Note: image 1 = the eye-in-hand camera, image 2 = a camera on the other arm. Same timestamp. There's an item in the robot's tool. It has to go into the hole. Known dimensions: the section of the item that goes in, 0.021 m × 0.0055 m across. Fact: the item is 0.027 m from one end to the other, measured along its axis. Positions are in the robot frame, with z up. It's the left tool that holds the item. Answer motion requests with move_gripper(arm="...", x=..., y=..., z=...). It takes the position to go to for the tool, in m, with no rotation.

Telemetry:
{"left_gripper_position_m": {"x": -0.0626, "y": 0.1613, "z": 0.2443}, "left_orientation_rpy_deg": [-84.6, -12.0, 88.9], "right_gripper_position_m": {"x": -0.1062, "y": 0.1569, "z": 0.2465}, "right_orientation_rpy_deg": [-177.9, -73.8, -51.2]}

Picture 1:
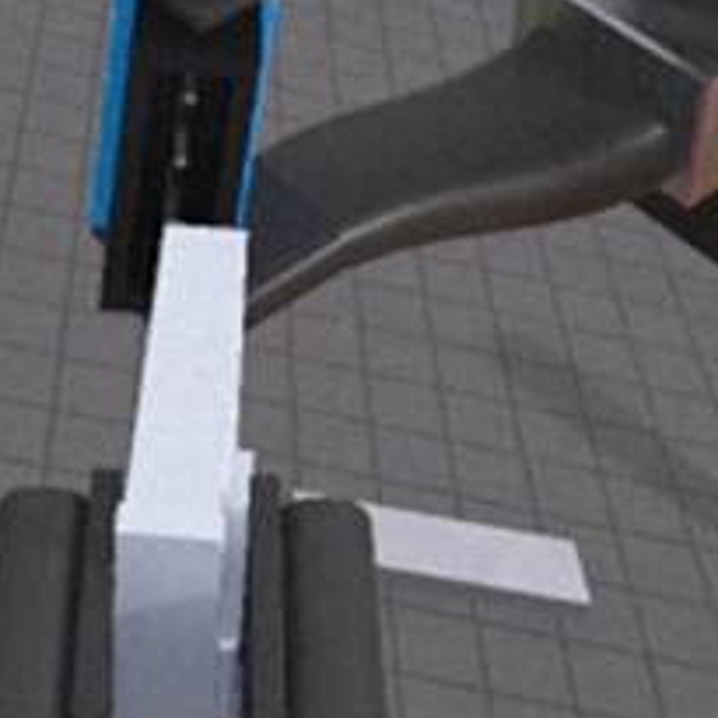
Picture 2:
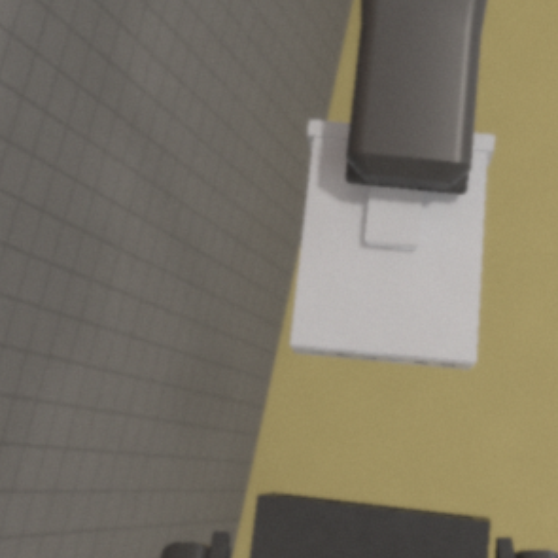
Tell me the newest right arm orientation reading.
[-177.9, -73.8, -51.2]
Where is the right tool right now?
{"x": -0.1062, "y": 0.1569, "z": 0.2465}
